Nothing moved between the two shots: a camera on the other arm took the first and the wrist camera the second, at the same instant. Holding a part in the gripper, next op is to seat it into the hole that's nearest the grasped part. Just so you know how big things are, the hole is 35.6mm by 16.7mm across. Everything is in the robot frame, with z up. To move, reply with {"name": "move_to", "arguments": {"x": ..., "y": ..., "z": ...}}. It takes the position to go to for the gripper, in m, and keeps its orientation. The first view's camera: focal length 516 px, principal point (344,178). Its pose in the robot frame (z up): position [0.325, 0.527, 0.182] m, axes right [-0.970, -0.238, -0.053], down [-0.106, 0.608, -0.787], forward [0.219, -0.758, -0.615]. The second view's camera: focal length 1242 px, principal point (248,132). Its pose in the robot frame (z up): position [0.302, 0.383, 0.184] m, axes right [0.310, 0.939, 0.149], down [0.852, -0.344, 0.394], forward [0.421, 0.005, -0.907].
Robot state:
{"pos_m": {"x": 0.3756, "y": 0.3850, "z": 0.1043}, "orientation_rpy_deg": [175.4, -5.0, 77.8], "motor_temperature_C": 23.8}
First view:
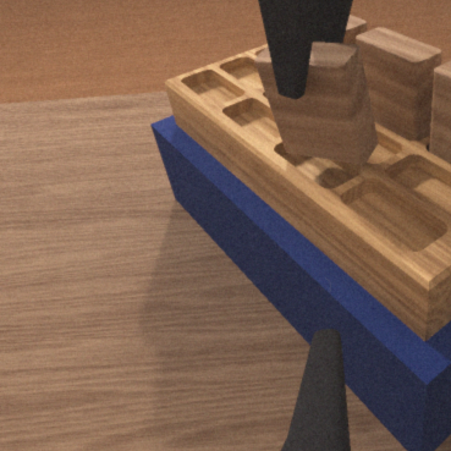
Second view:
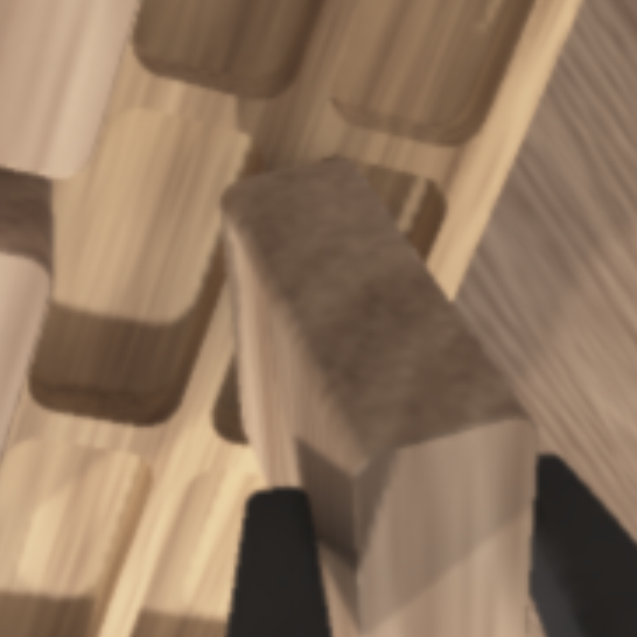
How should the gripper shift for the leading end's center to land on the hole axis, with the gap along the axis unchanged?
{"name": "move_to", "arguments": {"x": 0.3809, "y": 0.3874, "z": 0.1043}}

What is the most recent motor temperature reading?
23.8 C
